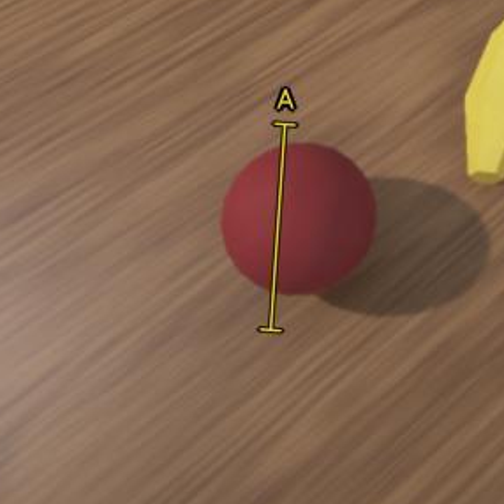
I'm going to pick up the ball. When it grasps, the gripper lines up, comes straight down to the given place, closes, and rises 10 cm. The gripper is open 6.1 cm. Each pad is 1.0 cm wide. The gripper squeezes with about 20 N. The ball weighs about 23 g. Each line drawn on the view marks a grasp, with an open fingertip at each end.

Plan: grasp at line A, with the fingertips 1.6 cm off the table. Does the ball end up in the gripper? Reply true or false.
true
